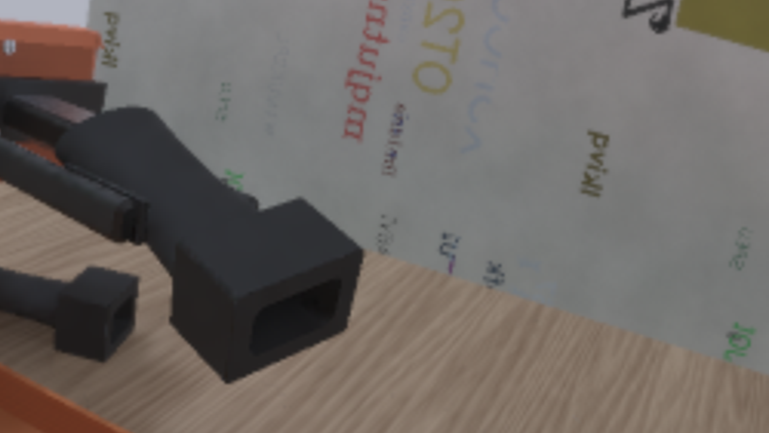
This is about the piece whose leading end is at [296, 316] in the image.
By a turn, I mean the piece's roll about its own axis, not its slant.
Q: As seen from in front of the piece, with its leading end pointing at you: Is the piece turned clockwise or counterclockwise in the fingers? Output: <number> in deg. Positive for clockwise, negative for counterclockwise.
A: -16.9
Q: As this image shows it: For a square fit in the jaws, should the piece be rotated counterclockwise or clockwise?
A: clockwise
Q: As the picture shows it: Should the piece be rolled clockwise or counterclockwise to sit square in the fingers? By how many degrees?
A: clockwise, 16.9 deg
